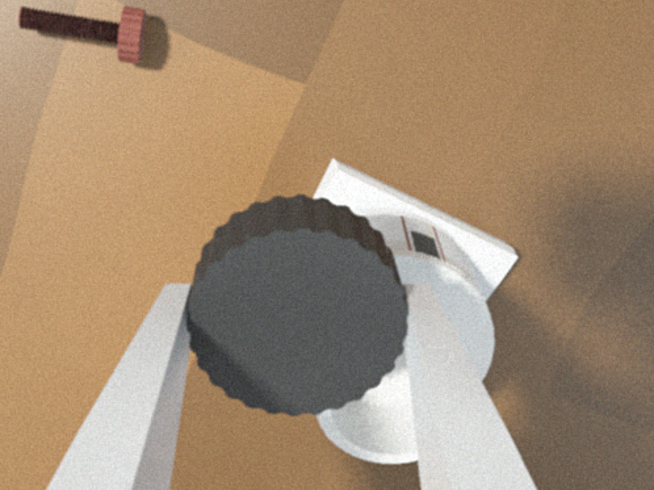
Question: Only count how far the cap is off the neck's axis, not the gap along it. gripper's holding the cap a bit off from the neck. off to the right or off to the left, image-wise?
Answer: to the left
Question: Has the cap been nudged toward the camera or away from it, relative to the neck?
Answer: Toward it
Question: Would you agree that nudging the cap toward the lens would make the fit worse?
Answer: Yes
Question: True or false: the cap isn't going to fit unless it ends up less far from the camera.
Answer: False
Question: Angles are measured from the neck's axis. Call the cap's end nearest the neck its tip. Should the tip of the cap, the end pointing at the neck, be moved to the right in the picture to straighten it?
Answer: Yes
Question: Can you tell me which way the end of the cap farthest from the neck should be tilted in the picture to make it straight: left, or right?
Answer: Left
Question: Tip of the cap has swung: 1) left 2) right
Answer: 1
